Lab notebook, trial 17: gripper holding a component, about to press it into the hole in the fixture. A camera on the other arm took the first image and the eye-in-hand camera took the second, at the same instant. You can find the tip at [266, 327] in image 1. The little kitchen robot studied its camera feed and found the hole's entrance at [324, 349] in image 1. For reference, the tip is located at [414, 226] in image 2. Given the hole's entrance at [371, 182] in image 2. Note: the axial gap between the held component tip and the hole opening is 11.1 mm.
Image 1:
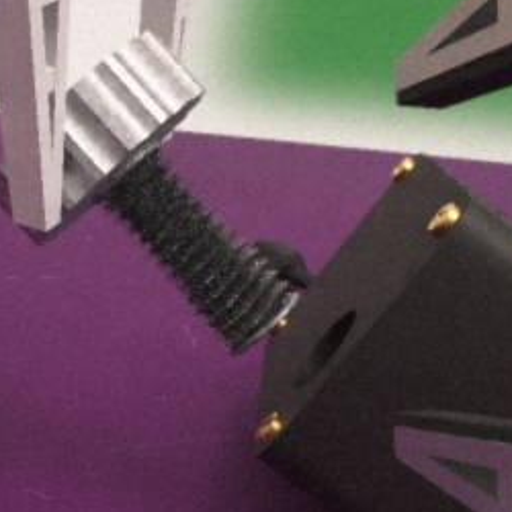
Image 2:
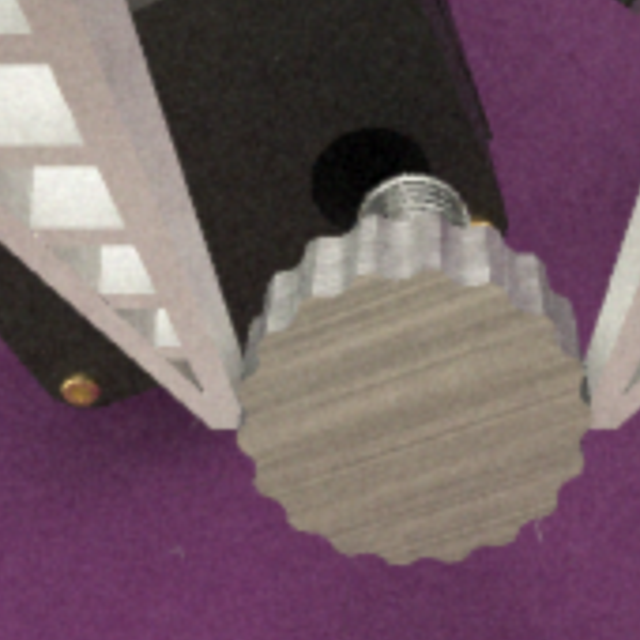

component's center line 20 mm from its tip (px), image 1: [186, 240]
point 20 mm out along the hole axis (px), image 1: [232, 281]
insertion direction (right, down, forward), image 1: [0.80, 0.59, 0.04]
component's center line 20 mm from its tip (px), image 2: [414, 297]
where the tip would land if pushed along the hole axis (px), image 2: [405, 181]
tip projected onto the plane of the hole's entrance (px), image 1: [318, 365]

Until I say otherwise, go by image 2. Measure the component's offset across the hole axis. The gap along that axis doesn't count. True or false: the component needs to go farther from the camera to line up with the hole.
False

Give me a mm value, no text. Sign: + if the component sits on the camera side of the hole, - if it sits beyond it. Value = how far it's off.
-1

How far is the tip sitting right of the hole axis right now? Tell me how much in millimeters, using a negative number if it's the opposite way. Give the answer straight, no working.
5

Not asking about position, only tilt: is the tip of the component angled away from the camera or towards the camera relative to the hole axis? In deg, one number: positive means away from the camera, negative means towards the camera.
9.7

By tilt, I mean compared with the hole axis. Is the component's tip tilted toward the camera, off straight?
No.
